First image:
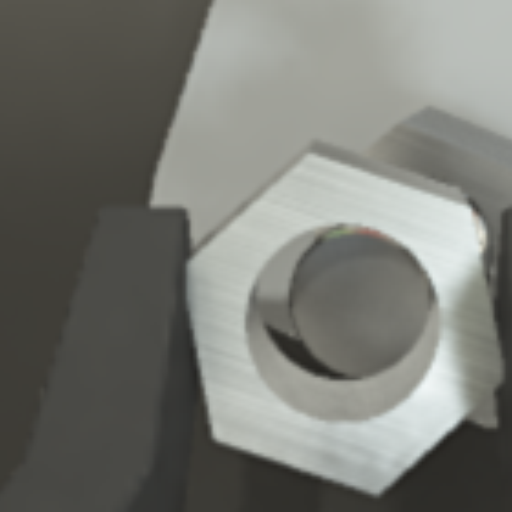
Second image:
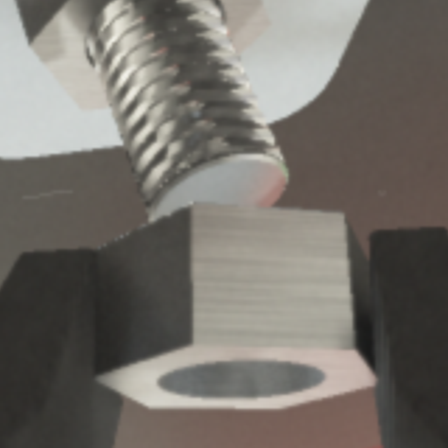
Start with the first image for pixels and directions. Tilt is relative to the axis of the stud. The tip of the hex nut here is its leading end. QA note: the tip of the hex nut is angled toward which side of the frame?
Left
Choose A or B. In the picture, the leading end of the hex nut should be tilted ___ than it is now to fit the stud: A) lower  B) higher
B
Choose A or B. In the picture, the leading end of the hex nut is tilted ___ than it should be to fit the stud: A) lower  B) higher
A
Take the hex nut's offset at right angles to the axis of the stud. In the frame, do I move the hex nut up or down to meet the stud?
down
